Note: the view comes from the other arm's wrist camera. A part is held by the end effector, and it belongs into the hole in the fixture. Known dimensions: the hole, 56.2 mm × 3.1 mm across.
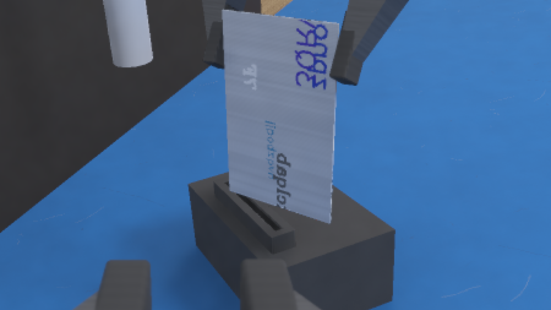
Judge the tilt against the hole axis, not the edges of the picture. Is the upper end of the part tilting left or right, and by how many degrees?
Right, 3 degrees
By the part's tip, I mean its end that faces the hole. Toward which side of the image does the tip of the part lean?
Left
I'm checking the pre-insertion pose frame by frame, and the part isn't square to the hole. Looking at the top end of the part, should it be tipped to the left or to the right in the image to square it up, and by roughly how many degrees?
To the left, about 3°
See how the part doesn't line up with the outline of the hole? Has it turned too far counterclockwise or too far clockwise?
counterclockwise
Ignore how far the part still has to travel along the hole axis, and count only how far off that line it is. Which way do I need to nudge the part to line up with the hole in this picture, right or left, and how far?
Left, 12.4 mm
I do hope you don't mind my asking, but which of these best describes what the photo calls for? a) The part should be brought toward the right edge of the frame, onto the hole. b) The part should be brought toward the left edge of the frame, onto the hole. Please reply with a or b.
b
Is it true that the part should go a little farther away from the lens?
Yes
